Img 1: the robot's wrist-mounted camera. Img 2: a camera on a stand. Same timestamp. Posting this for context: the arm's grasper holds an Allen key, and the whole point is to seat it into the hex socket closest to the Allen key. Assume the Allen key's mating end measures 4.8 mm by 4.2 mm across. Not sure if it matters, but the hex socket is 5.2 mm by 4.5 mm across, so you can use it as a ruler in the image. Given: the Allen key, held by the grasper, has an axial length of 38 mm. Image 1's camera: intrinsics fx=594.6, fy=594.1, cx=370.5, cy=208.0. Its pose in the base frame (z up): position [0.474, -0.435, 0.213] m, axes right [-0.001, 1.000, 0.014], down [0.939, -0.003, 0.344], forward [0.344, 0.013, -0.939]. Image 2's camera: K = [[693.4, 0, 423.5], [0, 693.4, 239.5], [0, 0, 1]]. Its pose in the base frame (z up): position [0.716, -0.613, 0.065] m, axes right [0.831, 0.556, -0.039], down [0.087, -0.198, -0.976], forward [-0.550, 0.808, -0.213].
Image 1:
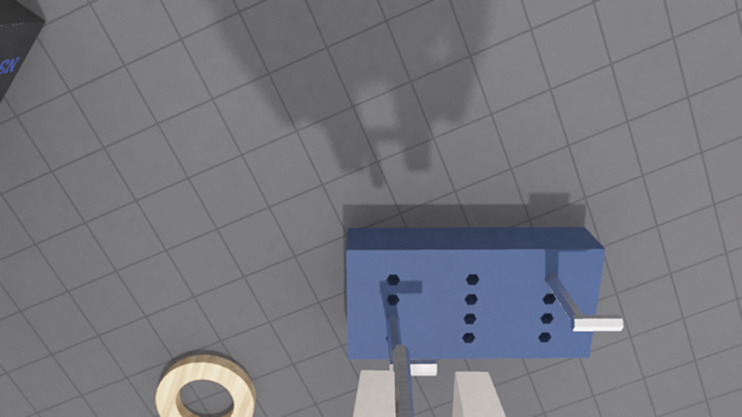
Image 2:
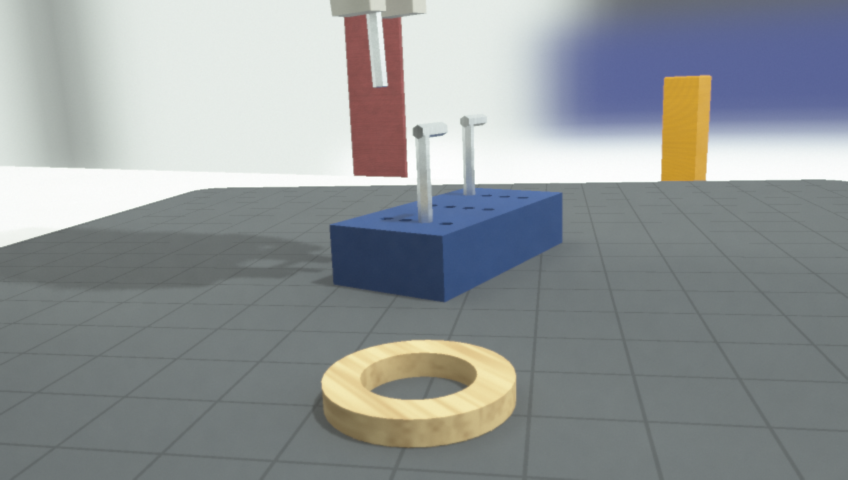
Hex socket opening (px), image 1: [393, 280]
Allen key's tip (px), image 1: [401, 350]
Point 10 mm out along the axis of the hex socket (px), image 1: [394, 293]
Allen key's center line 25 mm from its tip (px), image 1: [403, 405]
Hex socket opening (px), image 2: [386, 218]
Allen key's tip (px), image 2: [380, 87]
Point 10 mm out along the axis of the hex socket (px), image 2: [385, 190]
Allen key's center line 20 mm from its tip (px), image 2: [374, 25]
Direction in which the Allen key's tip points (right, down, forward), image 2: [0.08, 0.97, 0.23]
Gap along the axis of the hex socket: 44.7 mm
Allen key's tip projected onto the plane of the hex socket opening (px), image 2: [387, 218]
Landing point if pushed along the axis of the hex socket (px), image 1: [393, 280]

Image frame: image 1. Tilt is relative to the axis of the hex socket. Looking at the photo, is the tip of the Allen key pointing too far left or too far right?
It's pointing too far right.

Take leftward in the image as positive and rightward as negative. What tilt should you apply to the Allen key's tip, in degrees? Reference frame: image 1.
2°
